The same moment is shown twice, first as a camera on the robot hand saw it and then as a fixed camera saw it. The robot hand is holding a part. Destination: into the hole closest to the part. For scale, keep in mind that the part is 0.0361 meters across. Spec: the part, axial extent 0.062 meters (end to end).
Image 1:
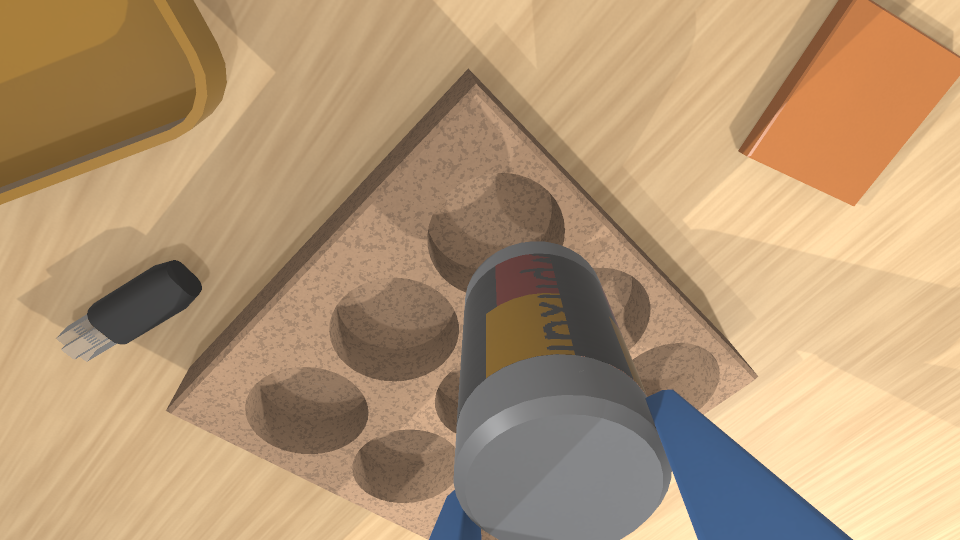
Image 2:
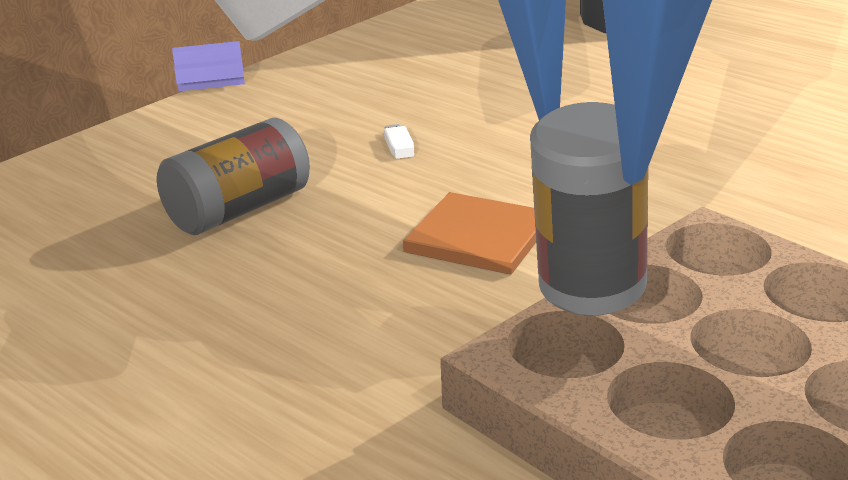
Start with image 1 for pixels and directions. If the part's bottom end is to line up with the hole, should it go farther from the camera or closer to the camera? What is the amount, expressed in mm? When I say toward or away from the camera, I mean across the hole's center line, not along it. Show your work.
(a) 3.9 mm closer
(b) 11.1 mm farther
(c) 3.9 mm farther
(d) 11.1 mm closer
Image 1: leading end at [532, 300], hole at [496, 238]
Image 2: leading end at [592, 284], hole at [565, 343]
Let g be the gap along the axis, d the offset away from image 1's camera, and s the offset to the right in image 1
s ≈ 4.2 mm
In image 1 it looks 18.4 mm out along the axis: 0.47 g + 0.88 d - 0.03 s = 18.4
In image 2 it looks 19.9 mm out along the axis: 0.82 g + 0.22 d + 0.53 s = 19.9
Solving: g = 18.6 mm, d = 11.1 mm
Final answer: d
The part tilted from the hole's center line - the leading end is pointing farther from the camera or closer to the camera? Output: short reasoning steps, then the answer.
Leading end at [532, 300]
50 mm back along its center line: [555, 438]
If it were straight, that would be at [585, 448]
The difference has a component of 17.1 px closer to the camera
At about 3.68 px/mm, that's 17.1 / 3.68 = 4.6 mm
Its back end leans asin(4.6 / 50) = 5° that way, so its leading end points farther from the camera
Final answer: Farther
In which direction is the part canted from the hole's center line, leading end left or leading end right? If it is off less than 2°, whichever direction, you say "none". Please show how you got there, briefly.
Leading end at [532, 300]
50 mm back along its center line: [555, 438]
If it were straight, that would be at [585, 448]
The difference has a component of 25.1 px left
At about 5.45 px/mm, that's 25.1 / 5.45 = 4.6 mm
Its back end leans asin(4.6 / 50) = 5° that way, so its leading end points right
Final answer: Right
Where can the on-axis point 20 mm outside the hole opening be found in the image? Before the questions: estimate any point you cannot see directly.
[507, 274]
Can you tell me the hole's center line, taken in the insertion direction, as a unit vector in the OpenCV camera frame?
[-0.11, -0.50, 0.86]
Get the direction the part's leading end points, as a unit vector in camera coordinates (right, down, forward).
[0.01, -0.45, 0.89]
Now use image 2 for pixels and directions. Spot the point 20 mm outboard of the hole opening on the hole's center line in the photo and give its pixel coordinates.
[566, 293]
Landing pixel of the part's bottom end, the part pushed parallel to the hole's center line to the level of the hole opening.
[590, 330]
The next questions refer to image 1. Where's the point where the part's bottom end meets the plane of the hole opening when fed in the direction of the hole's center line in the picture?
[520, 265]
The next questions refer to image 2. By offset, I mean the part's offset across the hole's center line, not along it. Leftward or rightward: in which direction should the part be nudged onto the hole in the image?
Leftward
